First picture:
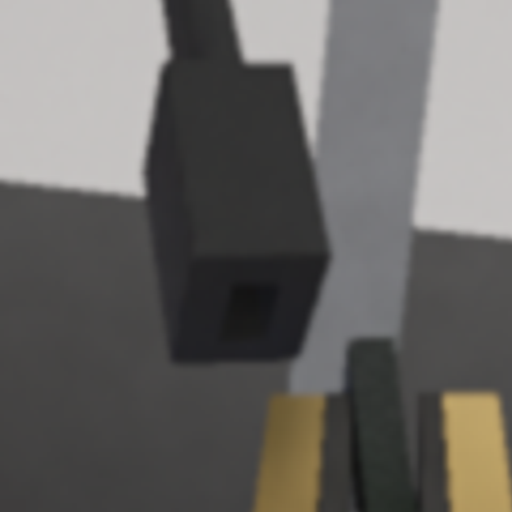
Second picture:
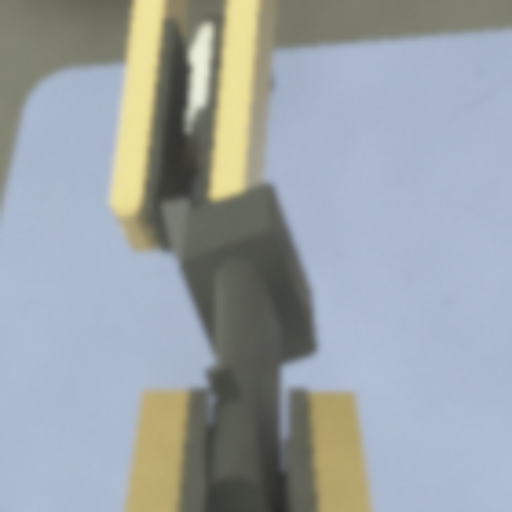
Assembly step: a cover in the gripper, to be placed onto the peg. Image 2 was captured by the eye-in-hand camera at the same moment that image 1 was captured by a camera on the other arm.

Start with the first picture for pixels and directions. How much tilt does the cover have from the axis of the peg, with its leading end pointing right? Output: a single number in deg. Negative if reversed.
+4.1
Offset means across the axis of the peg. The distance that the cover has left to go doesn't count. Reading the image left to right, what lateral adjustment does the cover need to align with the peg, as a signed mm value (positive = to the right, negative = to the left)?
+10.2 mm
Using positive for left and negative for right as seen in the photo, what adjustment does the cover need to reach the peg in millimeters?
-10.2 mm
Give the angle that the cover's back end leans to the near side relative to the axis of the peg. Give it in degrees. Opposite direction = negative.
+1.4
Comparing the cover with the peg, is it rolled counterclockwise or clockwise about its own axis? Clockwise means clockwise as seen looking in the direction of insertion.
Counterclockwise
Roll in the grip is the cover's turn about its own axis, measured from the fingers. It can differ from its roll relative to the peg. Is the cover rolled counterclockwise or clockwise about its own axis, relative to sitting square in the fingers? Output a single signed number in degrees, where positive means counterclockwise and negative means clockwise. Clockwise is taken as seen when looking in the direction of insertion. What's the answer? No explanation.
+20.1
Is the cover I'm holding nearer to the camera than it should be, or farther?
It's farther than it should be.
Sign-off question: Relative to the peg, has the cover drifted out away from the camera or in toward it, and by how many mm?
Out away from the camera, 1.6 mm
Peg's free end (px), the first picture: (367, 365)
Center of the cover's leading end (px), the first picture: (249, 312)
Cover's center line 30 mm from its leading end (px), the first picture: (205, 64)
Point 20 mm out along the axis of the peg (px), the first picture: (346, 189)
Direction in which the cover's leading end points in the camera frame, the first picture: [0.18, 0.86, -0.48]
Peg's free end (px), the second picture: (181, 229)
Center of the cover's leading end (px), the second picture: (249, 253)
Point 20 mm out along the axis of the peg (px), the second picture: (165, 278)
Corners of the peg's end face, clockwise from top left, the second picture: (160, 203), (188, 198), (201, 256), (174, 261)
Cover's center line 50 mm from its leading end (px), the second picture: (248, 390)
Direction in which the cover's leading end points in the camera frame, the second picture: [-0.01, -0.42, 0.91]
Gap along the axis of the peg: 8.1 mm
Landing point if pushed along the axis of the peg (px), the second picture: (253, 234)
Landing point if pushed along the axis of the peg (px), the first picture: (255, 386)
